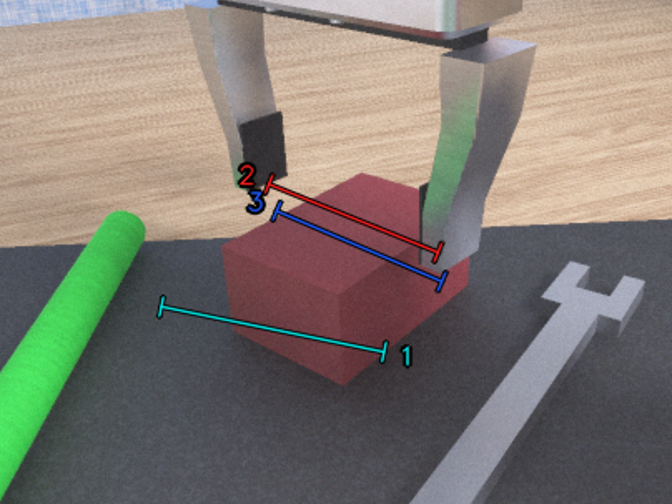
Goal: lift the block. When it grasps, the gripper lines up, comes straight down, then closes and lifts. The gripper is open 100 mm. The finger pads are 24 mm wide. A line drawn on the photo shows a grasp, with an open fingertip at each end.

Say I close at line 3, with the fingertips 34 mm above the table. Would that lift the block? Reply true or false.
true
